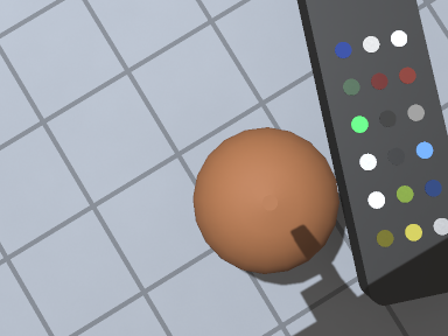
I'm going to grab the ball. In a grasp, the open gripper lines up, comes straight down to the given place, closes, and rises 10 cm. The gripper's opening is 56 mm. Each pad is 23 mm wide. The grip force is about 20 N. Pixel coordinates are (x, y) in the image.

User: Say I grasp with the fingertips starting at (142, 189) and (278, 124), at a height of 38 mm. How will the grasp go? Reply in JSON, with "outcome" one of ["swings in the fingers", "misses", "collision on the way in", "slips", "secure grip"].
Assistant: {"outcome": "collision on the way in"}
